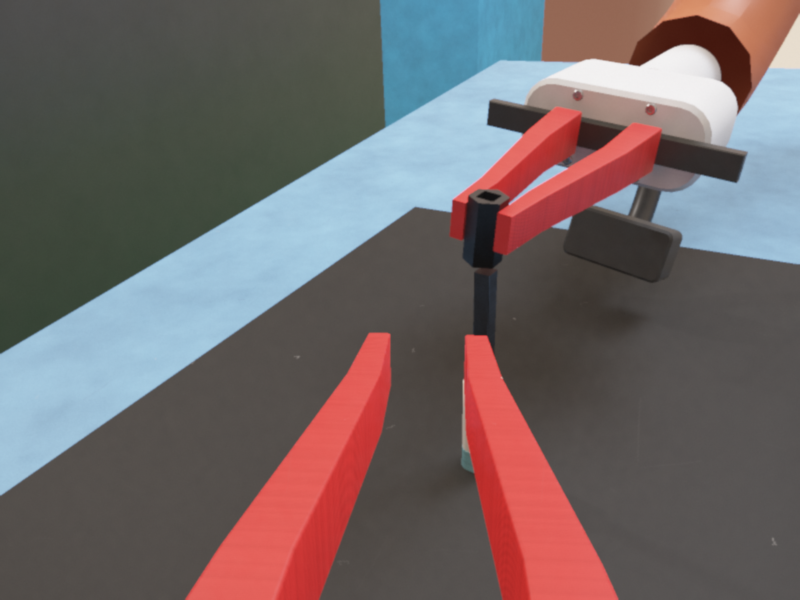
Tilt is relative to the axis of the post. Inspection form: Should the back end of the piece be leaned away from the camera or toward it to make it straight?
The back end should be leaned 4° away from the camera.

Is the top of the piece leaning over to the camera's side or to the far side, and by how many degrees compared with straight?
To the camera's side, 4 degrees.

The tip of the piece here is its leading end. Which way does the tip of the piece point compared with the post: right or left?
Left

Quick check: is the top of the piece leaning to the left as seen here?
No.

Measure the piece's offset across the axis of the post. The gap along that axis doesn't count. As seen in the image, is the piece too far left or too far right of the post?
Too far left

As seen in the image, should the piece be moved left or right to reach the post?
Right
